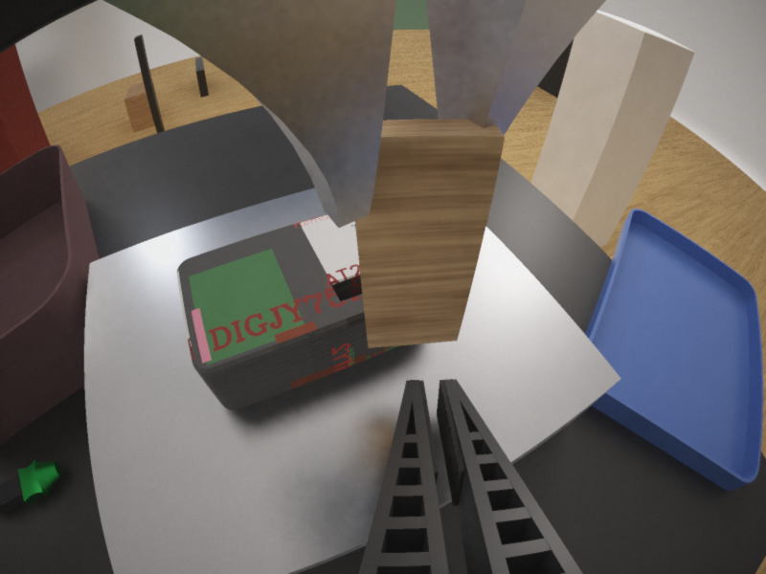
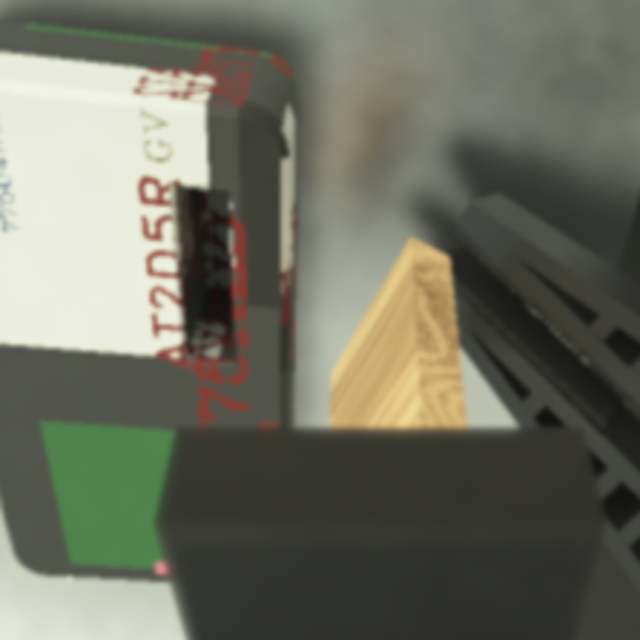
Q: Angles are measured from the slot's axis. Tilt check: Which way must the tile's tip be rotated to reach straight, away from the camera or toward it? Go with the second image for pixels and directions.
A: The tip must be rotated 4.6° away from the camera.
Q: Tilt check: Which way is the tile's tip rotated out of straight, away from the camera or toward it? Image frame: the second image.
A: The tip is rotated 4.6° toward the camera.
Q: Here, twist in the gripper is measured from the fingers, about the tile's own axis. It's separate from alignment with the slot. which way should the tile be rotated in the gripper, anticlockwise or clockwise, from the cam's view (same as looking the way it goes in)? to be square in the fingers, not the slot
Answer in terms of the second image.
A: anticlockwise
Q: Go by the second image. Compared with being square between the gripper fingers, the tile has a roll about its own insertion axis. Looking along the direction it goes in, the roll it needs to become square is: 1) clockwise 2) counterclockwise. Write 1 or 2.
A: 2
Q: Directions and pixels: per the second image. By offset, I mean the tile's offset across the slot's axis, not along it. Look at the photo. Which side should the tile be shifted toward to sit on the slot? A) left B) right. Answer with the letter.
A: A
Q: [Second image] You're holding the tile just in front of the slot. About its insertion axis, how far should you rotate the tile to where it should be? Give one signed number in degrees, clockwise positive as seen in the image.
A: -23.1°
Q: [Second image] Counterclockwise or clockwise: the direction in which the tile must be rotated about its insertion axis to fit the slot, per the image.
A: counterclockwise
